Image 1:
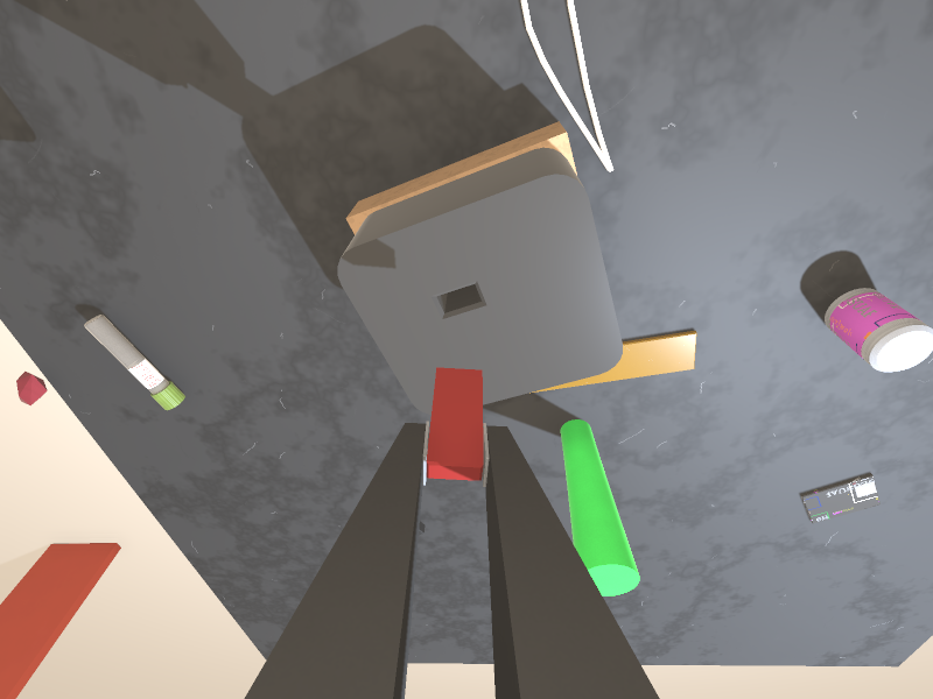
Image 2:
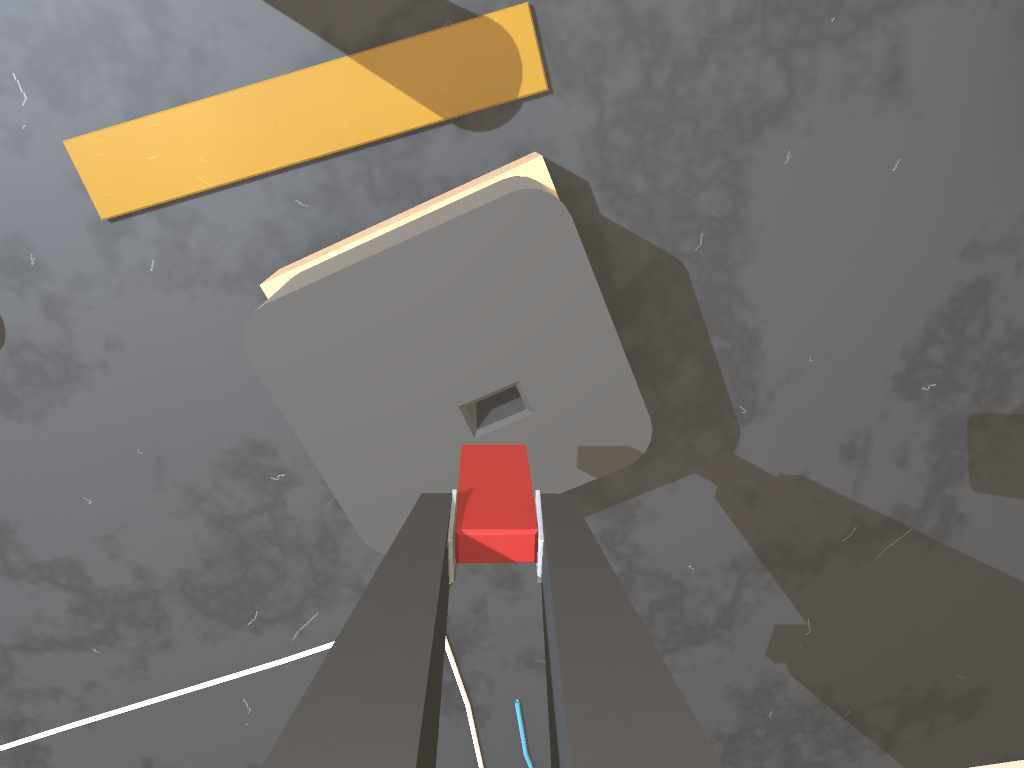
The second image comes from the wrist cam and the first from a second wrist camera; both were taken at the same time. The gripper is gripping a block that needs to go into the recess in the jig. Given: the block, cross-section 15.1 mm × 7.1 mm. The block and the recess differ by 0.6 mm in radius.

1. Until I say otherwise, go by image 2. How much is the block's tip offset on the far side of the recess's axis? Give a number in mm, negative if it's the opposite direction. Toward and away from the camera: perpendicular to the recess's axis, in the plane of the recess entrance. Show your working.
Image 2: tip at [493, 457], recess at [496, 410]
Image 1: tip at [459, 375], recess at [459, 300]
Let g be the gap along the axis, d the offset away from image 2's camera, and s the offset to the right in image 2
s ≈ -1.8 mm
In image 2 it looks 11.0 mm out along the axis: 0.41 g + 0.91 d + 0.01 s = 11.0
In image 1 it looks 24.6 mm out along the axis: 0.49 g - 0.86 d + 0.11 s = 24.6
Solving: g = 40.1 mm, d = -6.0 mm
Final answer: -6.0
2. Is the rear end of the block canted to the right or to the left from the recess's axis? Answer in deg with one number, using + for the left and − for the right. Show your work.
Tip at [493, 457]
30 mm back along its center line: [495, 522]
If it were straight, that would be at [499, 529]
The difference has a component of 2.5 px to the left
At about 5.14 px/mm, that's 2.5 / 5.14 = 0.5 mm
Its rear end leans asin(0.5 / 30) = 1° that way, so its tip points to the right
Final answer: 1
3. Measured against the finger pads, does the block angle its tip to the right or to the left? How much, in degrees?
1 degree left
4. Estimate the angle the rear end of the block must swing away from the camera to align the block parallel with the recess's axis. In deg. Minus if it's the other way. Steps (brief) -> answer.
Tip at [493, 457]
30 mm back along its center line: [495, 522]
If it were straight, that would be at [499, 529]
The difference has a component of 7.4 px nearer to the camera
At about 4.36 px/mm, that's 7.4 / 4.36 = 1.7 mm
Its rear end leans asin(1.7 / 30) = 3° that way, so its tip points further from the camera
Final answer: 3
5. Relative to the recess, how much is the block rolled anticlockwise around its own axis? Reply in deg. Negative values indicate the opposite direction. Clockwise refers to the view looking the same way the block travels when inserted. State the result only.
-25
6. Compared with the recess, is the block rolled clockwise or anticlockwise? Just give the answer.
clockwise
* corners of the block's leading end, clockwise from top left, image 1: [438, 367], [480, 370], [478, 382], [438, 380]
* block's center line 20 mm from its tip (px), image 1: [456, 419]
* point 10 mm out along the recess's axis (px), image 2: [497, 424]
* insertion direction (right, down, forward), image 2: [-0.06, -0.37, 0.93]
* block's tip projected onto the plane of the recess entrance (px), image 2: [488, 392]
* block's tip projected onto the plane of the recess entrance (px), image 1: [463, 313]
